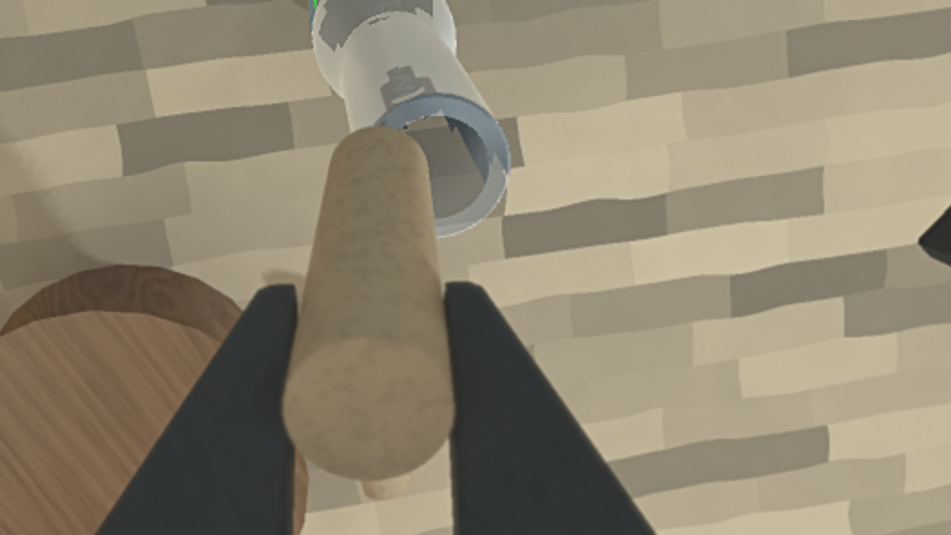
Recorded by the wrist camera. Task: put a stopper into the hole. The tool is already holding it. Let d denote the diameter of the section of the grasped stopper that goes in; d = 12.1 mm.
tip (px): (378, 171)
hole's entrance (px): (435, 167)
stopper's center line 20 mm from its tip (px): (374, 259)
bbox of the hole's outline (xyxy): [381, 115, 489, 218]
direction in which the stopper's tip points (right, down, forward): [0.01, -0.35, 0.94]
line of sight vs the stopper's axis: 24.4 degrees
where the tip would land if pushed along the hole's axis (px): (377, 166)
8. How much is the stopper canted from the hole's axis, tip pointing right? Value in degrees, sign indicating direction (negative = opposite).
6.9
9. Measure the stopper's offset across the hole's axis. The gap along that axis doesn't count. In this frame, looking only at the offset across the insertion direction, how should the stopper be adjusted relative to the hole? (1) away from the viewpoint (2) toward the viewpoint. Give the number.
1
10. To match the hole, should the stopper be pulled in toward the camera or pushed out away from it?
Pushed out
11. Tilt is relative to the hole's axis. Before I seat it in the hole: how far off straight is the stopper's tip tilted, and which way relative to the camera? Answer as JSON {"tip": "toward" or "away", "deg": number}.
{"tip": "toward", "deg": 3.7}
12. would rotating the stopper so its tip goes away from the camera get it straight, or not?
yes
